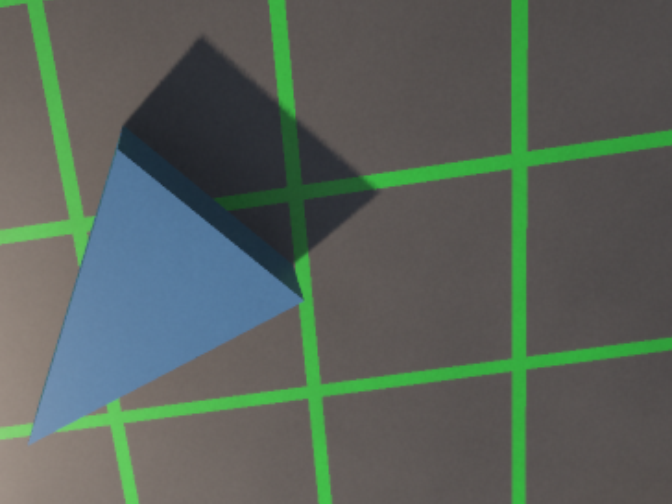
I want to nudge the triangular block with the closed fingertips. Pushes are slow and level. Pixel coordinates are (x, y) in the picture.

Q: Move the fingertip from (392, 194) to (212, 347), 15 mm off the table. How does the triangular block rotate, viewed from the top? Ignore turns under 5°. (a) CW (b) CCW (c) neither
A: a
